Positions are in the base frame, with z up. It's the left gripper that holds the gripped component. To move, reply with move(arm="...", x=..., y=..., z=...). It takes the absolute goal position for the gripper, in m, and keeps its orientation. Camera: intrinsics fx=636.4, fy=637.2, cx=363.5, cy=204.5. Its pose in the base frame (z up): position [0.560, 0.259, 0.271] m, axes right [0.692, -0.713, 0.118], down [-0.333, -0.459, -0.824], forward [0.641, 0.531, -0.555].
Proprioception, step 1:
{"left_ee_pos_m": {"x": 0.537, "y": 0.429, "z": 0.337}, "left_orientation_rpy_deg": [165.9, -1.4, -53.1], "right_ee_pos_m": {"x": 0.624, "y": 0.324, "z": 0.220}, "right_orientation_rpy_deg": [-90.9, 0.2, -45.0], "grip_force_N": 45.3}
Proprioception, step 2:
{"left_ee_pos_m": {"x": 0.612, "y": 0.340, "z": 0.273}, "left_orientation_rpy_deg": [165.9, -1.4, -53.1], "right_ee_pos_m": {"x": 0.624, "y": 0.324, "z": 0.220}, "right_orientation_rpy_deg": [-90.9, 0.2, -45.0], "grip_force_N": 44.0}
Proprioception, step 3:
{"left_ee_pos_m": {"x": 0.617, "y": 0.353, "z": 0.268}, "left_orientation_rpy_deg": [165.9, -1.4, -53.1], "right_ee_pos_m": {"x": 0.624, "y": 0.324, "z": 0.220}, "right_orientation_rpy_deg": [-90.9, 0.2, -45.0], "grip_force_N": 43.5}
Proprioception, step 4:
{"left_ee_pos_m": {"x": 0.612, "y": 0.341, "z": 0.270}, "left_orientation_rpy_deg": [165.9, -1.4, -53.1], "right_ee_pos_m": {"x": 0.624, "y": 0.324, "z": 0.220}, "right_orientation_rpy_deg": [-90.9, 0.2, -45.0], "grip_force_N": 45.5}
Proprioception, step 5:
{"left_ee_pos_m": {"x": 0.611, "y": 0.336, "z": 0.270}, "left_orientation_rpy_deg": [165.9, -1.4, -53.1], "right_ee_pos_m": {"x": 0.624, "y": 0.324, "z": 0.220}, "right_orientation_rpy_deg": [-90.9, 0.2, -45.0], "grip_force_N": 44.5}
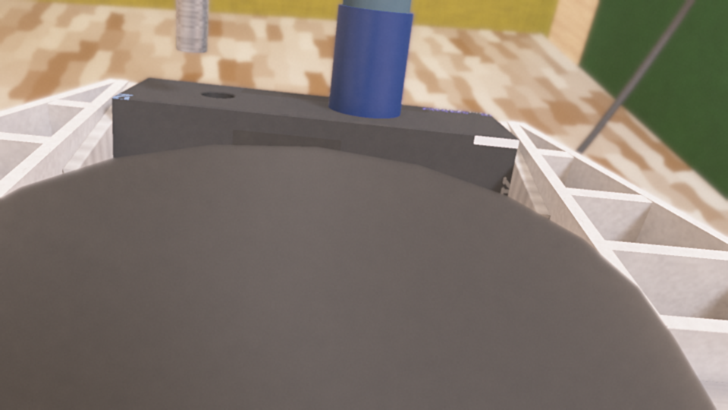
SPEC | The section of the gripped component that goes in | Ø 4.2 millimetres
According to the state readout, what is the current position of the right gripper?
{"x": 0.624, "y": 0.324, "z": 0.220}
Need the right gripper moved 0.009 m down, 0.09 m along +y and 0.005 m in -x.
move(arm="right", x=0.619, y=0.414, z=0.211)
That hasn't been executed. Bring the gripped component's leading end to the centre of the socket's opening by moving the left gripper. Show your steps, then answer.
Now at {"x": 0.611, "y": 0.336, "z": 0.270}
Move by {"x": 0.004, "y": 0.000, "z": -0.008}
x: 0.611 + 0.004 = 0.615
y: 0.336 + 0.000 = 0.336
z: 0.270 - 0.008 = 0.262
So: move(arm="left", x=0.615, y=0.336, z=0.262)
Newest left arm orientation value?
[165.9, -1.4, -53.1]
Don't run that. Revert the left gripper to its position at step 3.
move(arm="left", x=0.617, y=0.353, z=0.268)
